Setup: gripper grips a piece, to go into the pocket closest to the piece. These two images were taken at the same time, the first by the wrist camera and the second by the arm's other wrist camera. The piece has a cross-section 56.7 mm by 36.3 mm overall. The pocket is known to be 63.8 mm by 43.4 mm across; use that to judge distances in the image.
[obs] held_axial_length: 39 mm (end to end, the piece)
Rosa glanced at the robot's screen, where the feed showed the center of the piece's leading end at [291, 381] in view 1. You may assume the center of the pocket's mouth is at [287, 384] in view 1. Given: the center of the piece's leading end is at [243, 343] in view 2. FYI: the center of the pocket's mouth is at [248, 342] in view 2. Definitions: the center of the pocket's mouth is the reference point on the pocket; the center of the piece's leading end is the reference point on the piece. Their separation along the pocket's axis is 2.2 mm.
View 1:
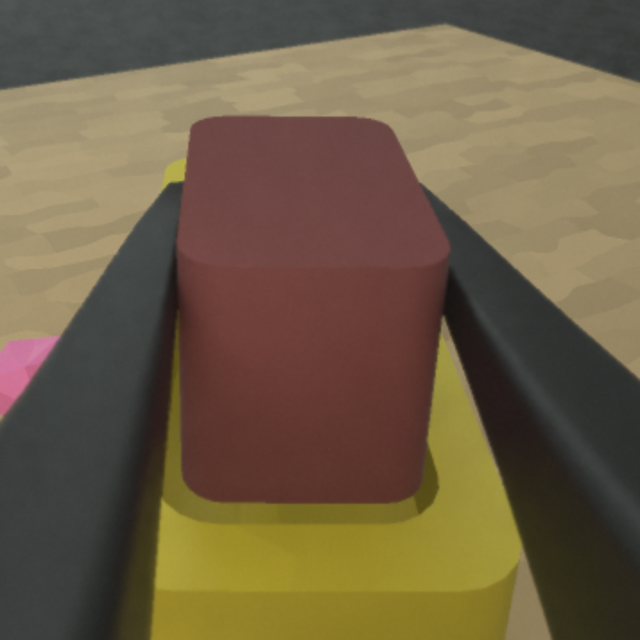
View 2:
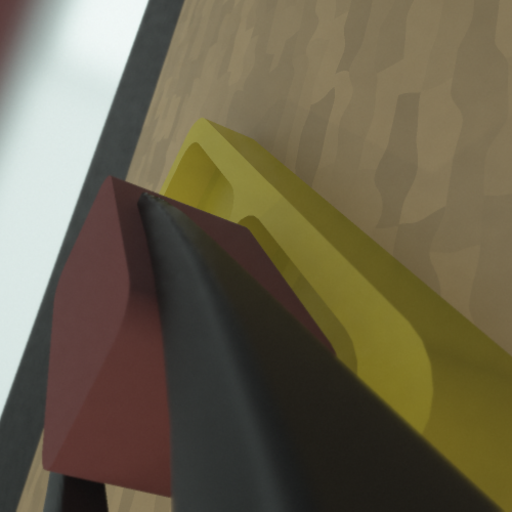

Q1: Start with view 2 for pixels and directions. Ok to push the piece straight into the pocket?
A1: Yes. It's lined up and straight, so push it straight in.
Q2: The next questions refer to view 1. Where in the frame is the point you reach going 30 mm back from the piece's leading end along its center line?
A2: [298, 226]
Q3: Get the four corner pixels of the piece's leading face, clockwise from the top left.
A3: [193, 294], [371, 295], [431, 504], [178, 502]
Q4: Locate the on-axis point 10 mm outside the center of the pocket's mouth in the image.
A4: [288, 337]
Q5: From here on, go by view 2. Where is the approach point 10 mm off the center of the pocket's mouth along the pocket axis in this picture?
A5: [210, 330]
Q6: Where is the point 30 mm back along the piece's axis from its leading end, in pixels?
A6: [121, 304]
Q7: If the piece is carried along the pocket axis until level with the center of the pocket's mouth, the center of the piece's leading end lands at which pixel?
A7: [252, 345]
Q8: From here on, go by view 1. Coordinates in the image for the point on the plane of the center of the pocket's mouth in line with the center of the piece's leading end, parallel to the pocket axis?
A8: [291, 391]
